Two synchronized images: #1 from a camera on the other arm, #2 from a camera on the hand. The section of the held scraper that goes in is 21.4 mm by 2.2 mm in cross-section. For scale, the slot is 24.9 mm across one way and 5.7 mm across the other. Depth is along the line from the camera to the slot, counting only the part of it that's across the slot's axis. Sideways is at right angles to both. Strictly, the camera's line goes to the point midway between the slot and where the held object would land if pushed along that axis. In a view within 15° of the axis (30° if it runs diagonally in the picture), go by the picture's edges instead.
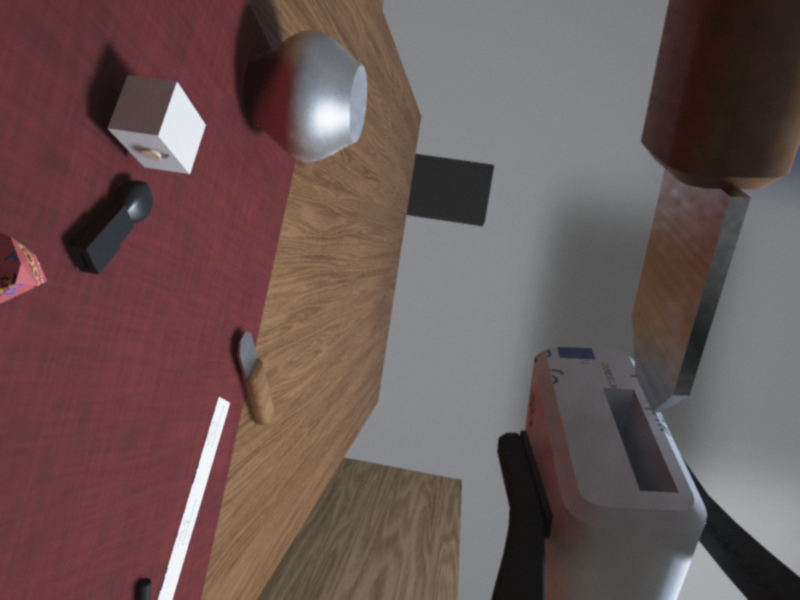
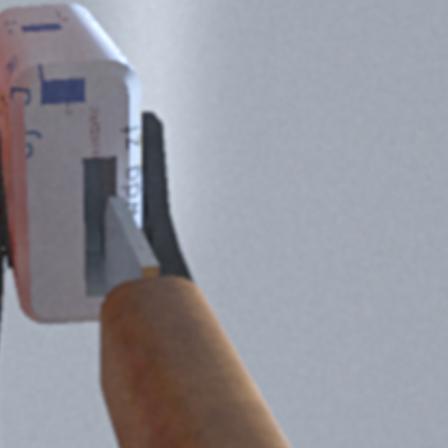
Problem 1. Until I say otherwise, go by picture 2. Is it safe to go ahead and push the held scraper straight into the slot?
Yes. It's lined up and straight, so guide it straight in.
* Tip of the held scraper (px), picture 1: (646, 392)
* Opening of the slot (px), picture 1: (636, 434)
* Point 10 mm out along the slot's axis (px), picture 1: (649, 387)
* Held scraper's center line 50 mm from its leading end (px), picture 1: (734, 58)
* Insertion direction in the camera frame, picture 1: [0.00, 0.87, 0.50]
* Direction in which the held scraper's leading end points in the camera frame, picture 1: [0.00, 0.87, 0.50]
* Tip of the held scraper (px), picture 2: (108, 244)
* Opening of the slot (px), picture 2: (100, 228)
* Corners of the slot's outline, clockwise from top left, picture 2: (82, 158), (117, 155), (118, 296), (85, 298)
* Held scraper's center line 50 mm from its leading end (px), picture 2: (170, 387)
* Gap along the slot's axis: 8.7 mm
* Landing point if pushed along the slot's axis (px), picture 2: (101, 226)
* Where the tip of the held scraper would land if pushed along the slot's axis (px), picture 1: (636, 433)
